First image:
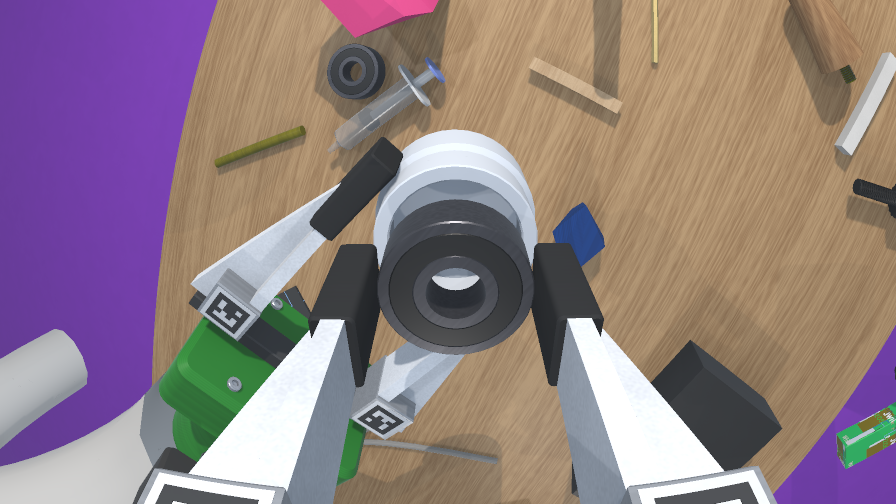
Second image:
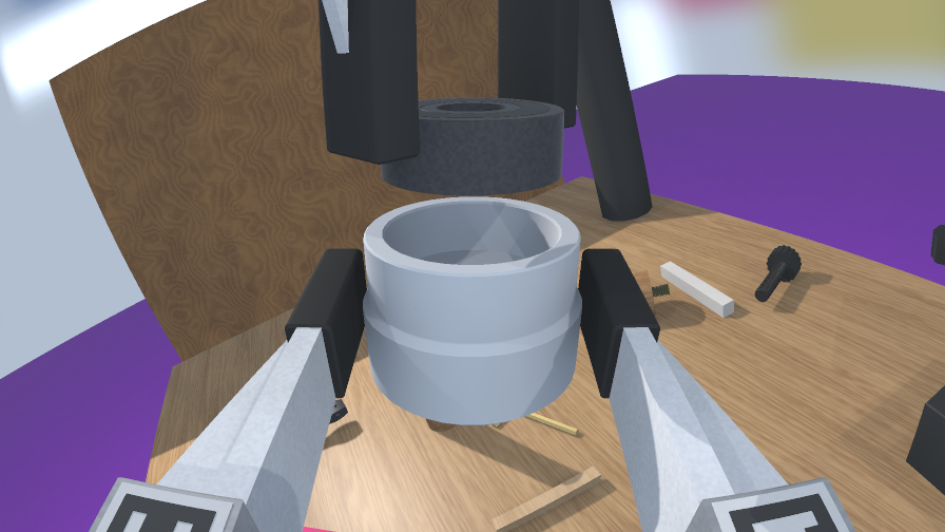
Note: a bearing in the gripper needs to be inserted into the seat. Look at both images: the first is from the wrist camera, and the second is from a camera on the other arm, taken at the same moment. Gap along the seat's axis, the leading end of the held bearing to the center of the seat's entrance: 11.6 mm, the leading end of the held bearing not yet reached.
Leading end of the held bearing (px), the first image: [455, 266]
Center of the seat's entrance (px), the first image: [455, 244]
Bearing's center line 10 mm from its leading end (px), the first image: [455, 289]
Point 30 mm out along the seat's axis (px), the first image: [455, 312]
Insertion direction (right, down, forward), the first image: [0.01, -0.46, 0.89]
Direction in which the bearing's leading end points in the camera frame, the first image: [0.01, -0.46, 0.89]
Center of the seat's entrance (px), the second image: [471, 227]
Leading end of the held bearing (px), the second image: [471, 169]
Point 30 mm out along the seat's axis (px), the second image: [470, 71]
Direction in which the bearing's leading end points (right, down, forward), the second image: [0.01, 0.91, 0.42]
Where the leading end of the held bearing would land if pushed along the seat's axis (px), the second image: [471, 227]
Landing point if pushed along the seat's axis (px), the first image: [455, 244]
